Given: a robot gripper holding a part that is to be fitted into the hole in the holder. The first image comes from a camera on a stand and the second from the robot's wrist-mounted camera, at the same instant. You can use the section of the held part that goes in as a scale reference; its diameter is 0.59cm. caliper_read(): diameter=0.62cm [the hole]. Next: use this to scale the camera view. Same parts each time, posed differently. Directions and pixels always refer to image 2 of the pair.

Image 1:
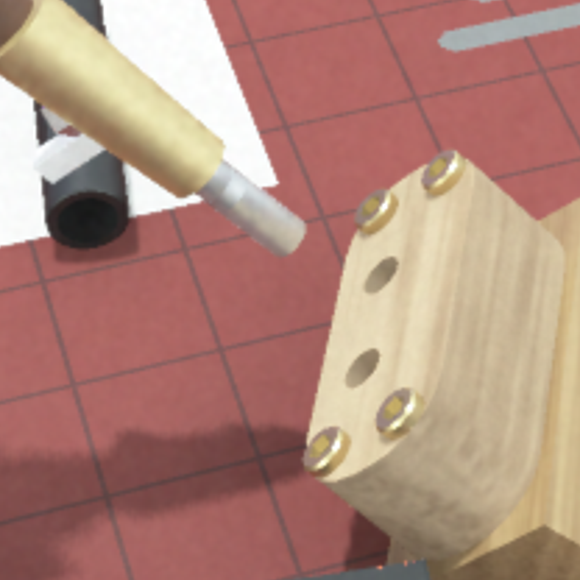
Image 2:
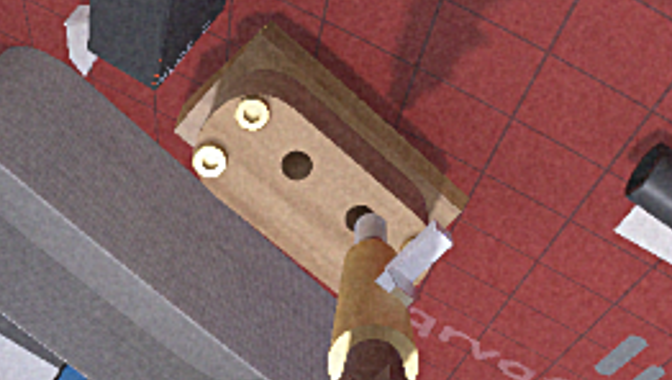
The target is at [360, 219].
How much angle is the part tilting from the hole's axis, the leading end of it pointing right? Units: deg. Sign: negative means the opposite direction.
0.6
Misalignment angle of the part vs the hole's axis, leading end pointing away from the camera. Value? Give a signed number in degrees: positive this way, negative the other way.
2.1
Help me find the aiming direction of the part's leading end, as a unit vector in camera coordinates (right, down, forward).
[-0.12, -0.51, 0.85]
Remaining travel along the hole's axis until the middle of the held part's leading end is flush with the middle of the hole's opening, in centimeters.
1.28 cm

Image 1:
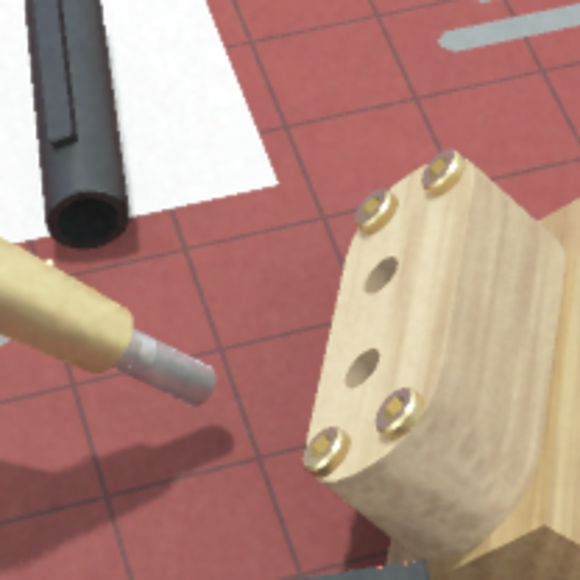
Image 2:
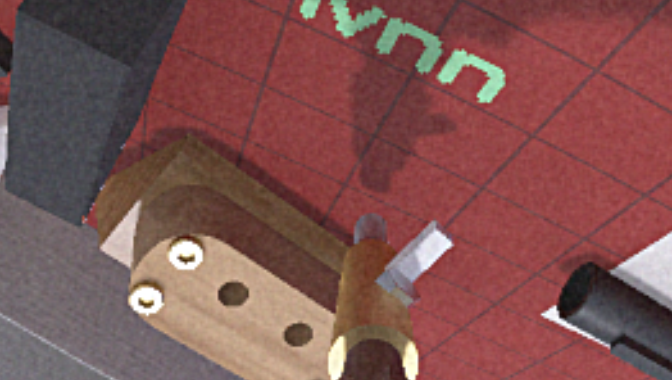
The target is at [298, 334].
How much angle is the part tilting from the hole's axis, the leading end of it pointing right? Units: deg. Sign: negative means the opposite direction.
7.3
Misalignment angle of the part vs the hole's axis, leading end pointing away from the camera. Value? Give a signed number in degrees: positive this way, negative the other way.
11.1
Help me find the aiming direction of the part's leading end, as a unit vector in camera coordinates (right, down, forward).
[-0.12, -0.51, 0.85]
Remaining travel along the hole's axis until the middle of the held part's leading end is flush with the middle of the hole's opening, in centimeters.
0.35 cm

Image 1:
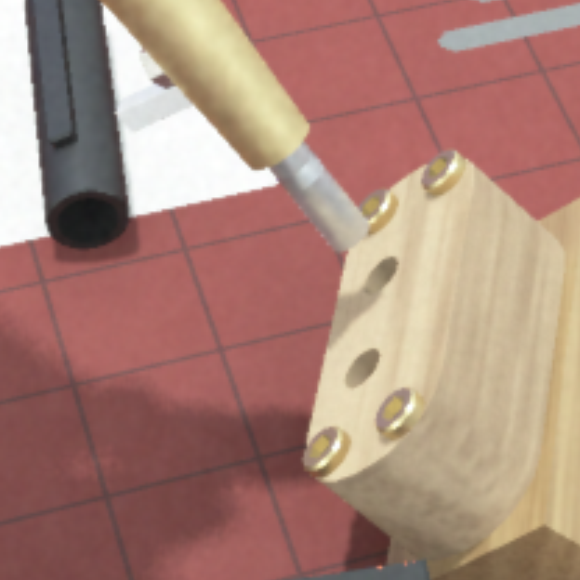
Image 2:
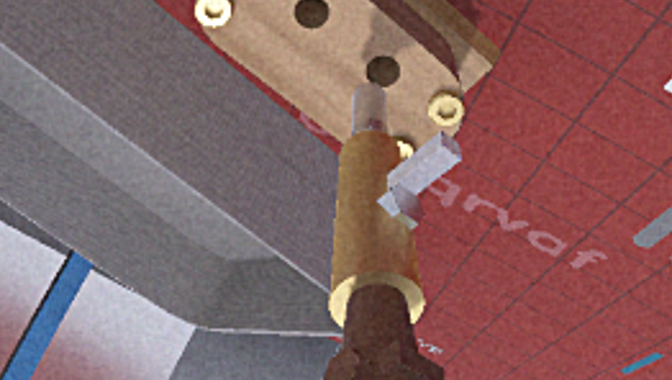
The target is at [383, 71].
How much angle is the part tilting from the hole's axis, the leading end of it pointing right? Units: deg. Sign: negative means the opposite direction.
-0.2
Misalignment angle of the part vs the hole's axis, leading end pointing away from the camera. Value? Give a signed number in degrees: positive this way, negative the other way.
-9.9
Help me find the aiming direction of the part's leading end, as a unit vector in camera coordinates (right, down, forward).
[-0.11, -0.77, 0.63]
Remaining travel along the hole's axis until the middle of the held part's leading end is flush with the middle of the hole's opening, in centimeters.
0.82 cm

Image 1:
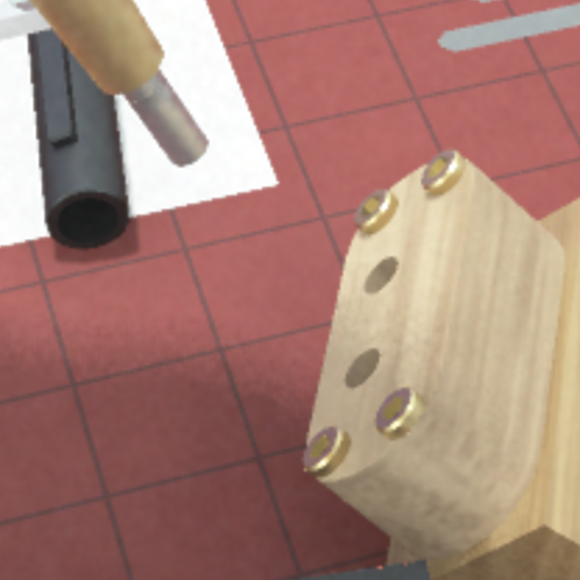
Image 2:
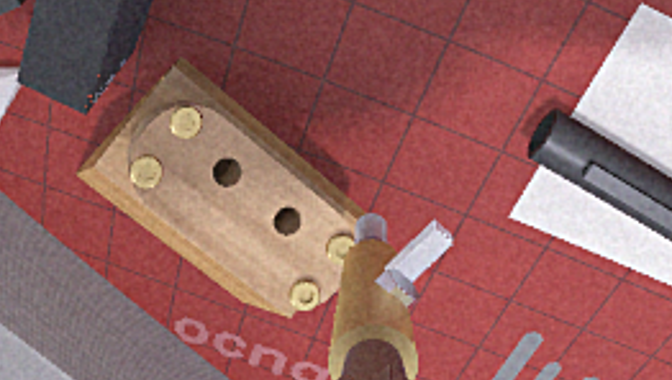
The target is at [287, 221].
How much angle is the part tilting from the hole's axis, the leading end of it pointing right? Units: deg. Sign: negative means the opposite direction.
16.8
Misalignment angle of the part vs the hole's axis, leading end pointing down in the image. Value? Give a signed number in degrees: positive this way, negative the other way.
-10.4
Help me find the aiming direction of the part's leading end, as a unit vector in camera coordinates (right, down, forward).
[-0.12, -0.51, 0.85]
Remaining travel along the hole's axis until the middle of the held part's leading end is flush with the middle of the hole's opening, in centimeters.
2.88 cm

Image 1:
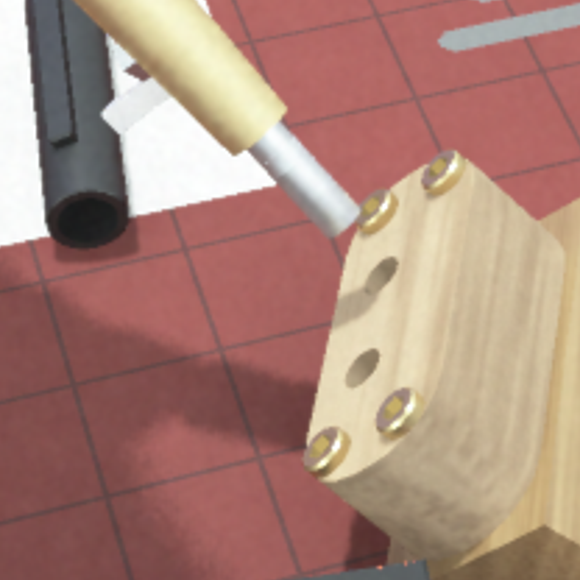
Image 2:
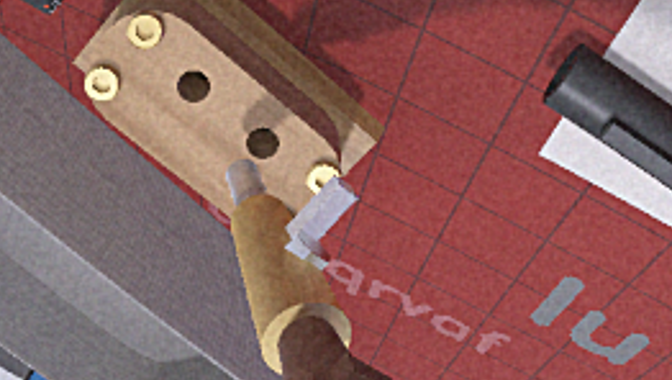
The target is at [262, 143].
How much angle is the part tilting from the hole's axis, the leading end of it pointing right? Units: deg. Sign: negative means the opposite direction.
-15.1
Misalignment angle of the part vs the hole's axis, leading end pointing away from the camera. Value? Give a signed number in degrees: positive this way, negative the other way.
-4.5
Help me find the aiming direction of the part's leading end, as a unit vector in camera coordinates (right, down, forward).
[-0.38, -0.62, 0.69]
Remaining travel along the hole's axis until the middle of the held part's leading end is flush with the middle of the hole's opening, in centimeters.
1.06 cm

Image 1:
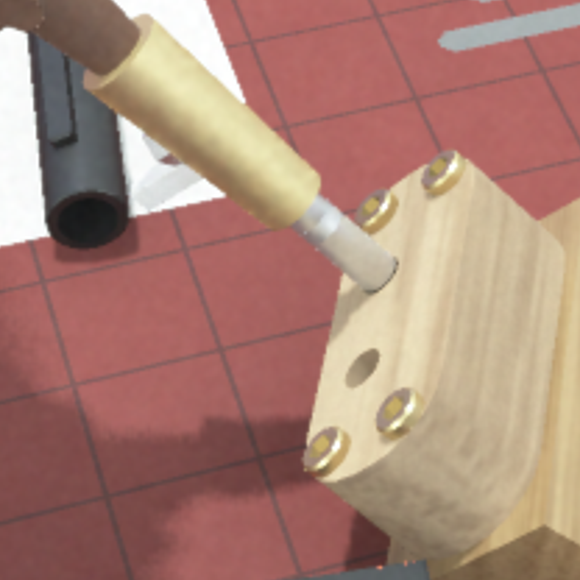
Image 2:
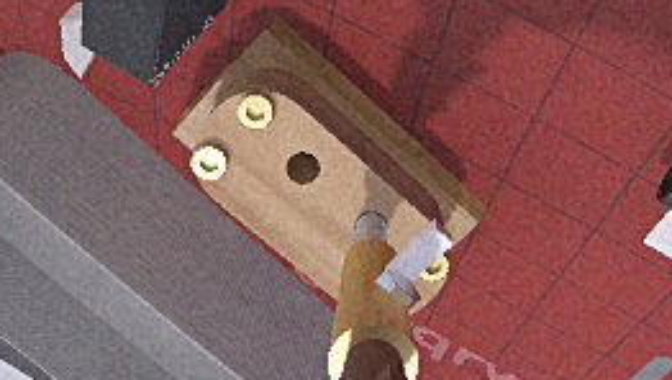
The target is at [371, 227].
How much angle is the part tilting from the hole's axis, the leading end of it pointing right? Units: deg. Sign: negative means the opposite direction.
0.0
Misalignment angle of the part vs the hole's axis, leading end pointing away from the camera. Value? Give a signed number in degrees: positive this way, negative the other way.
0.0
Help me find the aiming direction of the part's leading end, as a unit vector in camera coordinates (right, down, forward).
[-0.12, -0.51, 0.85]
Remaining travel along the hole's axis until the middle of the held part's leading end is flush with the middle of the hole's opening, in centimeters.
0.01 cm
